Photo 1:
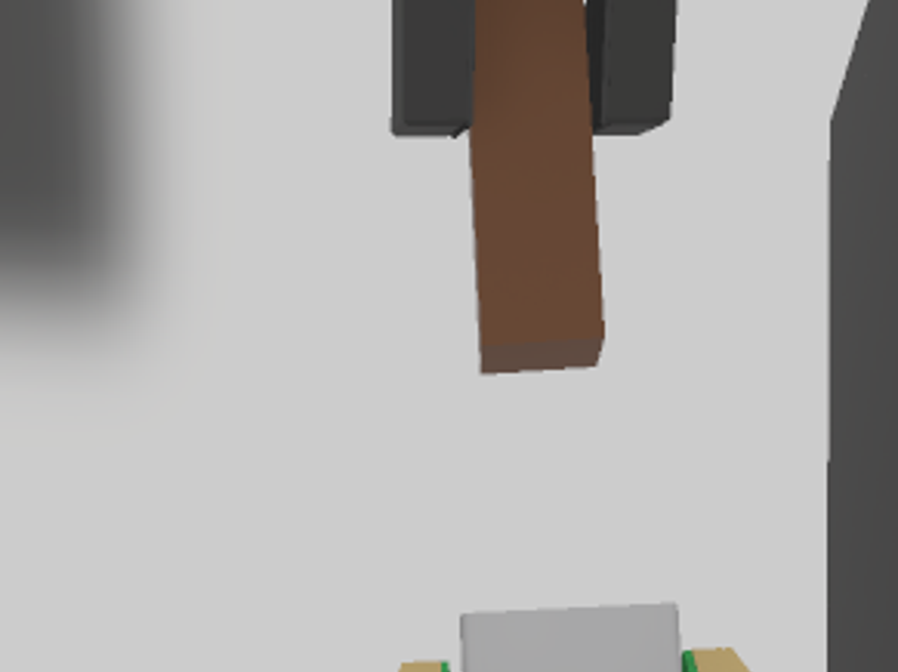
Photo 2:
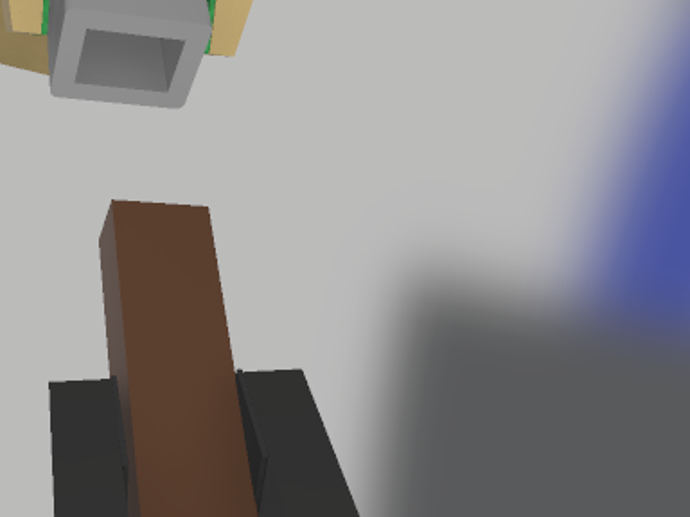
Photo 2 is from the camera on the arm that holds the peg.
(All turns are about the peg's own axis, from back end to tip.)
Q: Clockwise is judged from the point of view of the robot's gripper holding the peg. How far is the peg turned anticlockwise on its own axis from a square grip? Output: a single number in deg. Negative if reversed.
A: -9
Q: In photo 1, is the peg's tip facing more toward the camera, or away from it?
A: toward
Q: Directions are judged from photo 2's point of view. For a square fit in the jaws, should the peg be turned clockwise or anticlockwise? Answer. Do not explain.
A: anticlockwise
